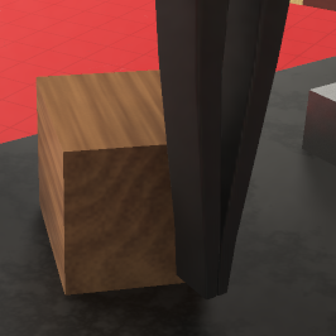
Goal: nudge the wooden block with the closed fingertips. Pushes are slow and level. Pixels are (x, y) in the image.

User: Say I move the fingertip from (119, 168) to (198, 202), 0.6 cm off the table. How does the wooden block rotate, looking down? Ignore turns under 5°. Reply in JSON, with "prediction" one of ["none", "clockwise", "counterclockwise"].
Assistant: {"prediction": "clockwise"}

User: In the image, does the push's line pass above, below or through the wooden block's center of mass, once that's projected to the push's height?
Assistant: Above it

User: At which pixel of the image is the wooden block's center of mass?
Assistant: (119, 175)
